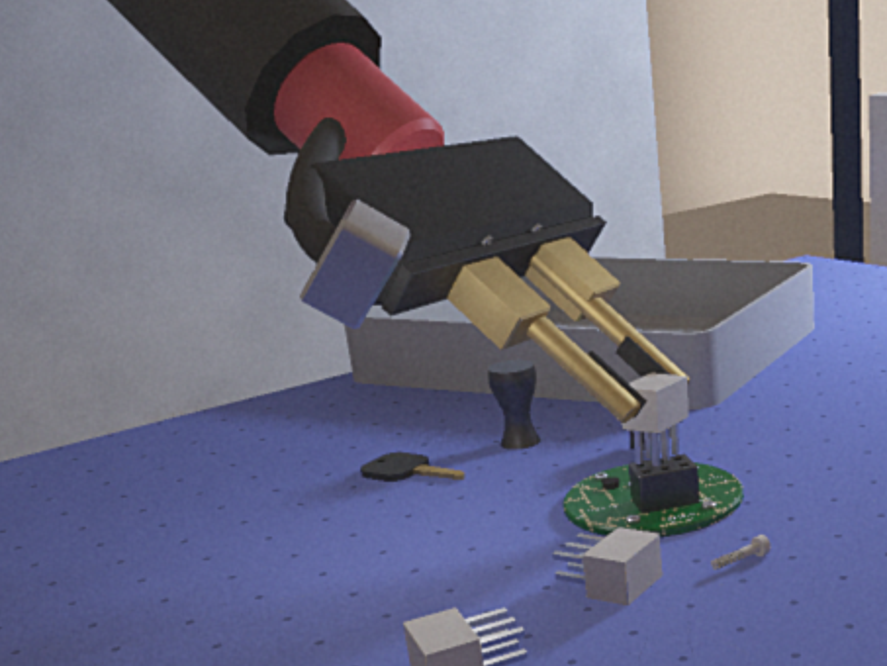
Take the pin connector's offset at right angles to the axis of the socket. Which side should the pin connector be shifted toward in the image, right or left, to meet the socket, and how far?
Right, 1.7 mm
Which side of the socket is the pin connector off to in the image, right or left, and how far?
Left, 1.7 mm
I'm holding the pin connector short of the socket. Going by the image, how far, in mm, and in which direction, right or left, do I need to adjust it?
1.7 mm, right
